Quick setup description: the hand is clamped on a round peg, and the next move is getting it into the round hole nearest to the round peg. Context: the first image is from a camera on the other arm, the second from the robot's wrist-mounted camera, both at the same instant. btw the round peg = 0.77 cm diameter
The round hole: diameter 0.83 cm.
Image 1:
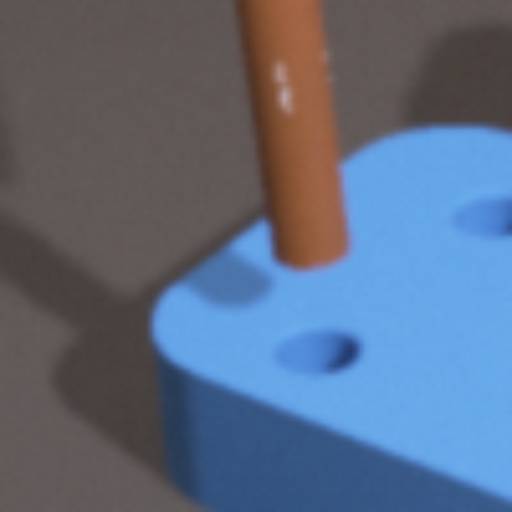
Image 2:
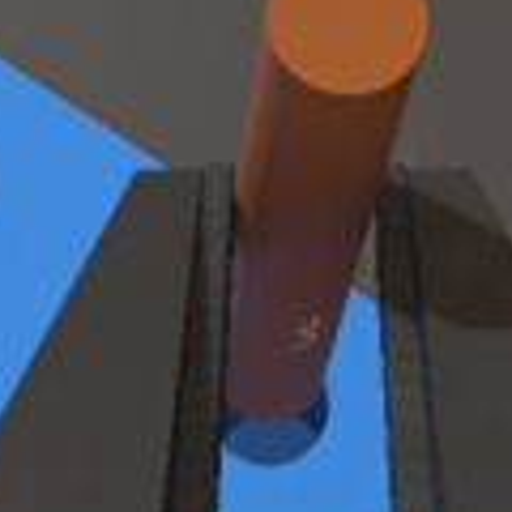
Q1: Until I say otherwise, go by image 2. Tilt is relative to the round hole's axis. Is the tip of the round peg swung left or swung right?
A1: It's swung left.

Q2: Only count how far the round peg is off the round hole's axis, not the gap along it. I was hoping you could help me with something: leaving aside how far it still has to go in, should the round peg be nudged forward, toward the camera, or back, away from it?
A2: back

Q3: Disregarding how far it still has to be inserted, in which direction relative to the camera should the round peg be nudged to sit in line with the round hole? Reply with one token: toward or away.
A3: away

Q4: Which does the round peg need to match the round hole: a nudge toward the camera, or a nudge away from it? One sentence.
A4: It needs a nudge away from the camera.

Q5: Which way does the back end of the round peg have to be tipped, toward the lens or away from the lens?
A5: Away from the lens

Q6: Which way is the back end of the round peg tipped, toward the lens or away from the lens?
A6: Toward the lens
